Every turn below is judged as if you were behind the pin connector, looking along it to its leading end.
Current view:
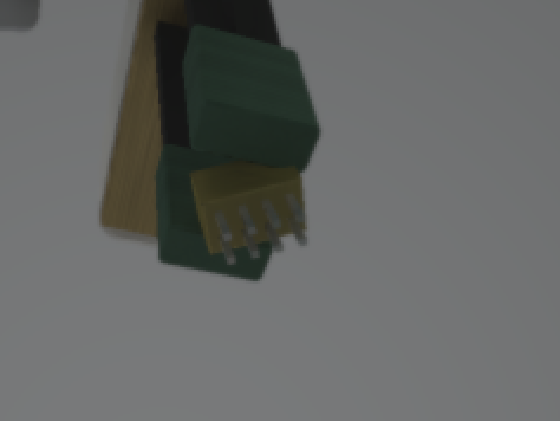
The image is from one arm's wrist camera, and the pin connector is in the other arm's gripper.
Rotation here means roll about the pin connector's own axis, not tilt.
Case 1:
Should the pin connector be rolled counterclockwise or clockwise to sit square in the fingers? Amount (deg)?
counterclockwise, 25 degrees
